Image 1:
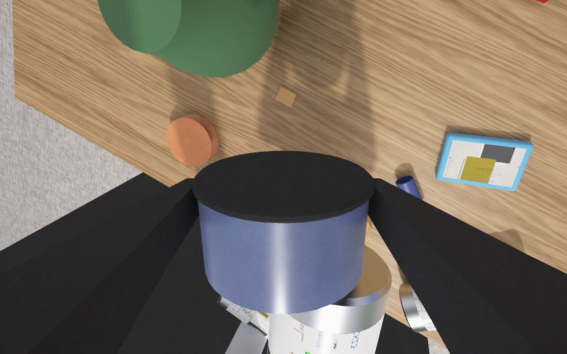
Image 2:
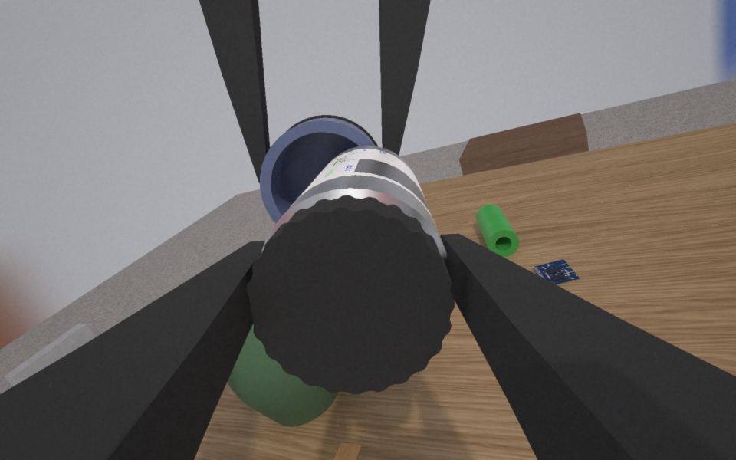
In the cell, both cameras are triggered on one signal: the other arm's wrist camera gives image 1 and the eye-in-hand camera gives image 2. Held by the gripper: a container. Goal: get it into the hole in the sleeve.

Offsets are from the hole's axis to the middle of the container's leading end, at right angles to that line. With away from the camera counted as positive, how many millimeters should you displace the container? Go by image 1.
-7.3 mm
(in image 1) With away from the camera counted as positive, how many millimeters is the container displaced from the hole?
7.3 mm
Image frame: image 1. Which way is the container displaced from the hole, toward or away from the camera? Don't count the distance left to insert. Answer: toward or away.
away
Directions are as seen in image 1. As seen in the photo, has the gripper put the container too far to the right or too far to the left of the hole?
It has put it too far to the right.
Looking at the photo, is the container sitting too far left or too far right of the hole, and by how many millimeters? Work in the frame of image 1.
Too far right, 21.7 mm
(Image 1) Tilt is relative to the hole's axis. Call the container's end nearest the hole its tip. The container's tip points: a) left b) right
b
